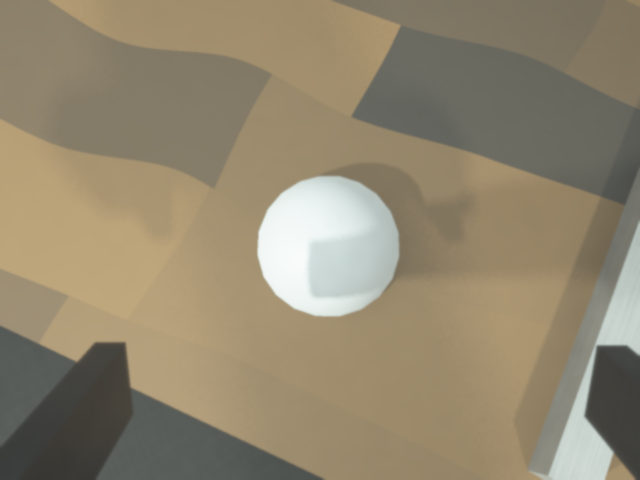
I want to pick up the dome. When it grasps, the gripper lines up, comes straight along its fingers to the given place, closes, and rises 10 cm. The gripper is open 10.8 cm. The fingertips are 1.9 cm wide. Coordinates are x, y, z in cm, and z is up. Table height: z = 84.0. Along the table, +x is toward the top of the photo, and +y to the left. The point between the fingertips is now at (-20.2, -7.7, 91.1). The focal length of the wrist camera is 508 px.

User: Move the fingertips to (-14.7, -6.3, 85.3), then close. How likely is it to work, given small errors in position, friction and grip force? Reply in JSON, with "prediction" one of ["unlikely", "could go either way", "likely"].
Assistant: {"prediction": "could go either way"}

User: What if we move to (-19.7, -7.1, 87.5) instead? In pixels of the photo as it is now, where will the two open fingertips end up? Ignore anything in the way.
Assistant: (154, 363) and (505, 365)

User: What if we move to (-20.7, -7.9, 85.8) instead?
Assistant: (191, 401) and (515, 403)

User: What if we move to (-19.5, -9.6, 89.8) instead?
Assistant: (225, 351) and (632, 354)

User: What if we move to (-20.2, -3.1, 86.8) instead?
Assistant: (32, 384) and (373, 386)

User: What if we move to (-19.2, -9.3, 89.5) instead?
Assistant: (215, 341) and (610, 344)

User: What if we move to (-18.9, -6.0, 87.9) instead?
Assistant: (116, 337) and (471, 339)

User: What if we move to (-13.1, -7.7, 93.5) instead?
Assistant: (132, 58) and (587, 62)

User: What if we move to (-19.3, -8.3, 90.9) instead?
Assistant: (163, 338) and (603, 340)
